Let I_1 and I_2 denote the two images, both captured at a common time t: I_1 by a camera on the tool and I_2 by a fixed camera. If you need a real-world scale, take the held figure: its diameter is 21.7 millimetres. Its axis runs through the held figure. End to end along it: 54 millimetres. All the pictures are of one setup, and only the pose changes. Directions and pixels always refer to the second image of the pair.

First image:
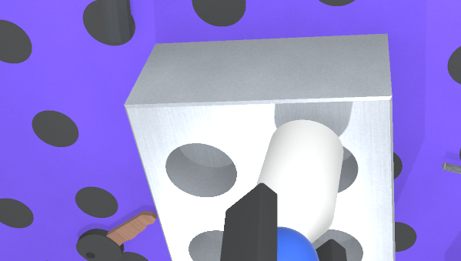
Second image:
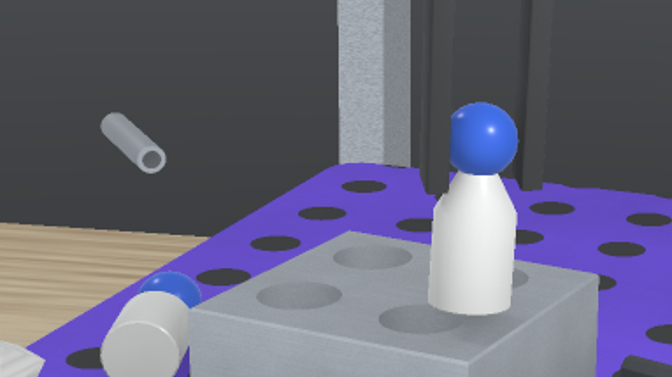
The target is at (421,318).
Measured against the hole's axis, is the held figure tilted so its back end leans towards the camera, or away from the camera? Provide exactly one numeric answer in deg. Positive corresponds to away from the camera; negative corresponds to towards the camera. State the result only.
+3
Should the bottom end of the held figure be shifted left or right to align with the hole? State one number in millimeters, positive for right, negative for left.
-12
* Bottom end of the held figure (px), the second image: (469,304)
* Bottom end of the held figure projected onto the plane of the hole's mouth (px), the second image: (468,322)
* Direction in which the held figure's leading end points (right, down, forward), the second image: [-0.10, 0.97, 0.23]

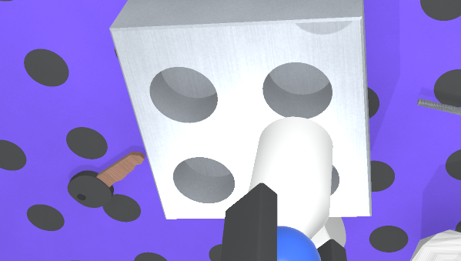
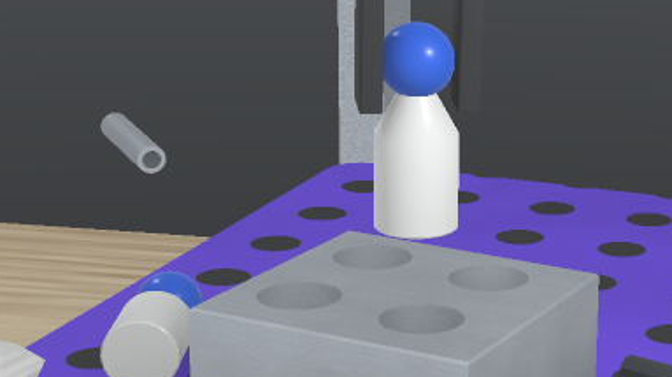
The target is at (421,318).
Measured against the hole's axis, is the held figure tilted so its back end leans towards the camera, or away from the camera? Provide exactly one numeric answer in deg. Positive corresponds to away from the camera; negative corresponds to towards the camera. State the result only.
0
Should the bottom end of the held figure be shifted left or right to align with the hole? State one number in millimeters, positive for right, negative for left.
+2
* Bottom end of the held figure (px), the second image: (416,226)
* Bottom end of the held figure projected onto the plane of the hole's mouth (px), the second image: (415,319)
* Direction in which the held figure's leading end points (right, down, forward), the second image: [-0.06, 0.96, 0.29]

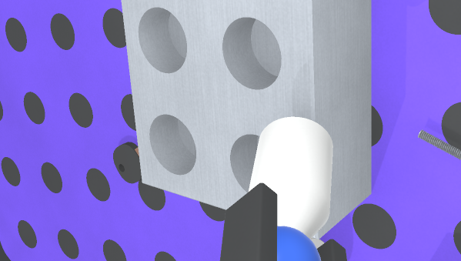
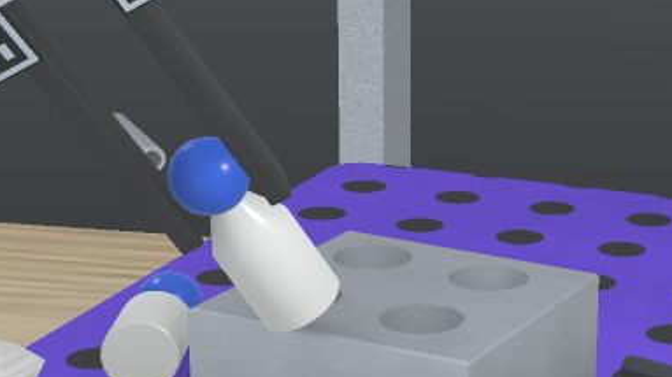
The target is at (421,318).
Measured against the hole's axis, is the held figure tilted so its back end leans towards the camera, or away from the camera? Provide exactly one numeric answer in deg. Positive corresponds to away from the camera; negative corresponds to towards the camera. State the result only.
-16
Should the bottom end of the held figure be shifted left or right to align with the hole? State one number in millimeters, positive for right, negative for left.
+30
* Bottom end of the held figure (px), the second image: (303,303)
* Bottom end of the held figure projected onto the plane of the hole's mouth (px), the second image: (303,327)
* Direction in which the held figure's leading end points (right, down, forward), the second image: [0.38, 0.73, 0.57]
